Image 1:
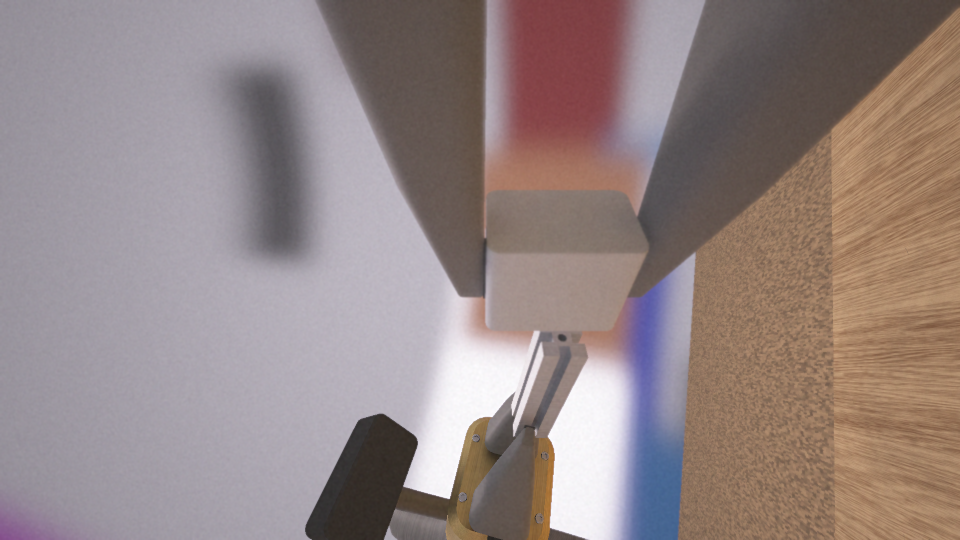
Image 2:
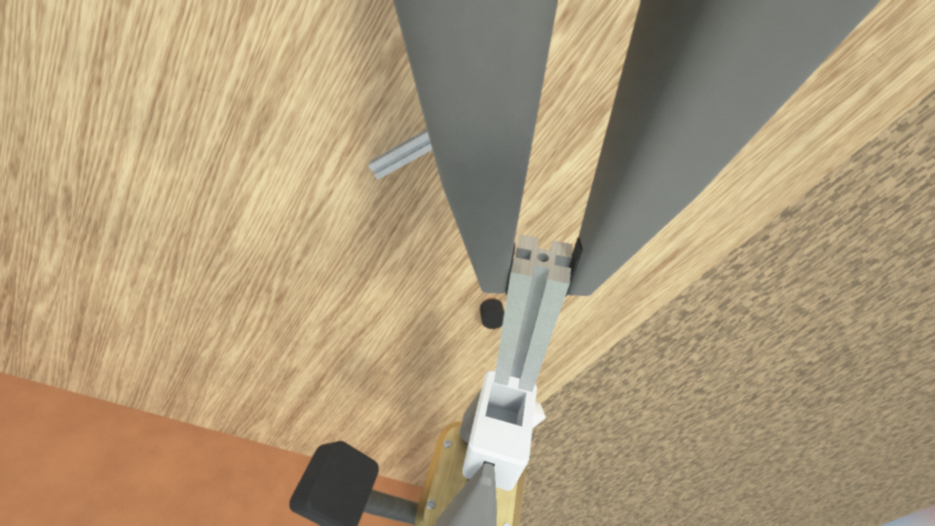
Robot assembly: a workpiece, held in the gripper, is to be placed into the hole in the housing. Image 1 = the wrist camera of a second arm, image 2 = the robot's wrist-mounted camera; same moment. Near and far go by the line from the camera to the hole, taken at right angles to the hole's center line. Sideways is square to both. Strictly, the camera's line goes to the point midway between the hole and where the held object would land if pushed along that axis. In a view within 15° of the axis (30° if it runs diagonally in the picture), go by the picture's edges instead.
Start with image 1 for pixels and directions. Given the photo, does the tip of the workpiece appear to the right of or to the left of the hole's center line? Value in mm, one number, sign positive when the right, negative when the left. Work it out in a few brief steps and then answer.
Leading end at (562, 337), hole at (557, 301)
Gap along the axis ≈ 19.8 mm
Pushed straight in, it lands at (572, 302)
Its miss has a component of 14.6 px to the right
Scale that way ≈ 3.4 px/mm
Offset = 14.6 / 3.4 = 4.3 mm
=> 4.3
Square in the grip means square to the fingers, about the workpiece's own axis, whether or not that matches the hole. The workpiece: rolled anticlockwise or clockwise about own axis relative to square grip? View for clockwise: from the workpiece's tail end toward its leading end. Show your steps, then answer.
Across its leading end, its midline runs from (540, 336) to (583, 338)
Square in the fingers, that would run from (540, 332) to (584, 342)
So it's rolled about 13° clockwise
=> clockwise
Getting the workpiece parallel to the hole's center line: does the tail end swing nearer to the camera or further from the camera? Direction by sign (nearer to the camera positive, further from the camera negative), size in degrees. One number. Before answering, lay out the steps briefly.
Leading end at (562, 337)
50 mm back along its center line: (534, 406)
If it were straight, that would be at (543, 400)
The difference has a component of 9.4 px nearer to the camera
At about 2.18 px/mm, that's 9.4 / 2.18 = 4.3 mm
Its tail end leans asin(4.3 / 50) = 5° that way, so its leading end points further from the camera
=> -5
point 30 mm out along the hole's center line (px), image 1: (545, 352)
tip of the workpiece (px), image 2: (516, 369)
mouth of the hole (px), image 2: (506, 403)
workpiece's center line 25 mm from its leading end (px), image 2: (524, 335)
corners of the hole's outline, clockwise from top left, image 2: (492, 382), (526, 392), (522, 426), (485, 416)
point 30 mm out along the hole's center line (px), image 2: (520, 365)
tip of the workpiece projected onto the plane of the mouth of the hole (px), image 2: (507, 394)
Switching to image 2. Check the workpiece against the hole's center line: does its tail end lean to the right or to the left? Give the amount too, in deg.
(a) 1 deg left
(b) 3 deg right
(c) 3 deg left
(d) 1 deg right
c
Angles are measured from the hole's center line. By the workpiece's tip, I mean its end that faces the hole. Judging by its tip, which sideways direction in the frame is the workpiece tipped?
Right
